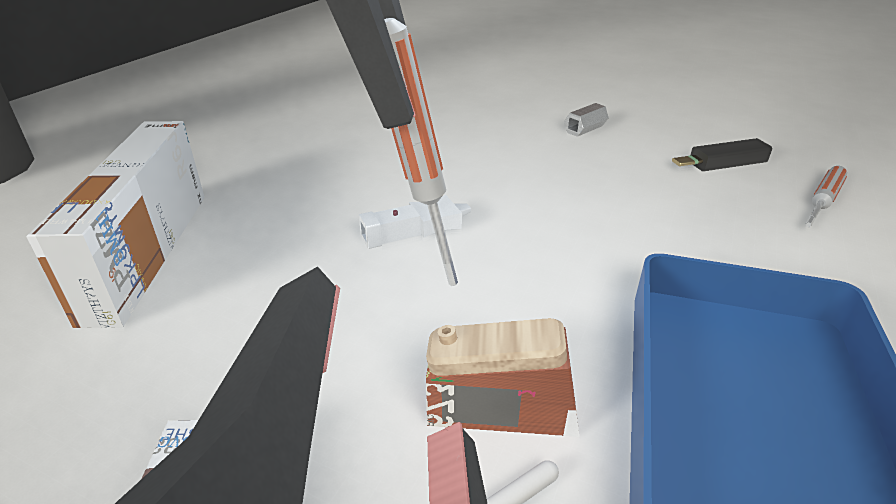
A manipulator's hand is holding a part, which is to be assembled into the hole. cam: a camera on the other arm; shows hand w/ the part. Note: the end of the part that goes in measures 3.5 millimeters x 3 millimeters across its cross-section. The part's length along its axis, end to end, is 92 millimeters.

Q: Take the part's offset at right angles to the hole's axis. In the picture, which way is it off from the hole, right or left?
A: right
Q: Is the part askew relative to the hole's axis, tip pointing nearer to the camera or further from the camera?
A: Nearer
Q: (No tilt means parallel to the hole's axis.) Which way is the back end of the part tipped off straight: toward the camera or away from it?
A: The back end is tipped away from the camera.
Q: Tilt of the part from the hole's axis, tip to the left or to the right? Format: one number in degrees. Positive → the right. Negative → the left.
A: 2
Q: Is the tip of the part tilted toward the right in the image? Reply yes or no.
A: yes
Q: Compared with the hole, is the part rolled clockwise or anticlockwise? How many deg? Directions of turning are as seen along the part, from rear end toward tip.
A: Unclear from this view: probably between 51 degrees clockwise and 12 degrees clockwise. A closer look or another angle would help.
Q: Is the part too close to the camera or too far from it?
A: Too close
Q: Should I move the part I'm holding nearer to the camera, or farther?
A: I should move it farther.
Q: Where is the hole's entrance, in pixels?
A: x=446, y=330
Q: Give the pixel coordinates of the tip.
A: x=453, y=283
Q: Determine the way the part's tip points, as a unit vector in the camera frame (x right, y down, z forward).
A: [0.21, 0.82, 0.53]
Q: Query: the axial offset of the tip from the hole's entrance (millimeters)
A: 23 mm
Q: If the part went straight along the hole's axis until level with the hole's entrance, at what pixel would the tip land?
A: x=464, y=329
